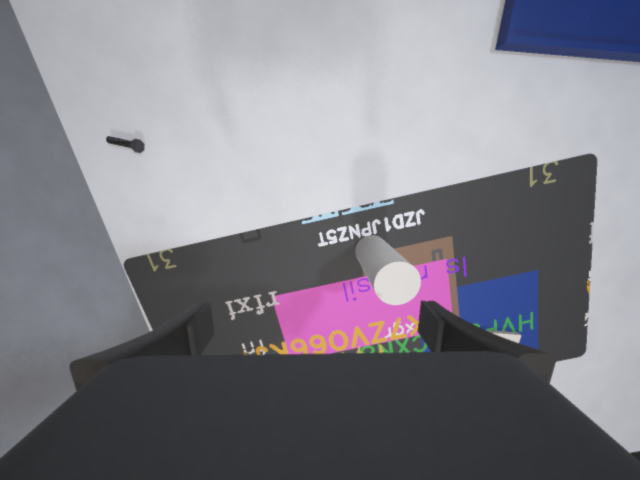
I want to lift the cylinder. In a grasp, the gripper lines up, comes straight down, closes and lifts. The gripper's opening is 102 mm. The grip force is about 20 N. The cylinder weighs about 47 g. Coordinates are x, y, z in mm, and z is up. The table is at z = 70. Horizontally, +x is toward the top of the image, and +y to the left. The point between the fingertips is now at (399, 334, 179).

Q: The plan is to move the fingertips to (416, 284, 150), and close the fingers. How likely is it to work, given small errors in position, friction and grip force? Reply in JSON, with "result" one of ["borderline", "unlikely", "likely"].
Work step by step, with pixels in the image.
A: Open fingertips: (314, 263) and (483, 262)
Their height above the table: 80 mm
Way in: clear.
Between the pads: nothing. They close 5 mm short of it.
Answer: {"result": "unlikely"}

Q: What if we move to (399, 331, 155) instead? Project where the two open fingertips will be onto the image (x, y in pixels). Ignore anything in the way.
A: (235, 295) and (406, 293)

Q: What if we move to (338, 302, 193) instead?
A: (279, 442) and (481, 438)
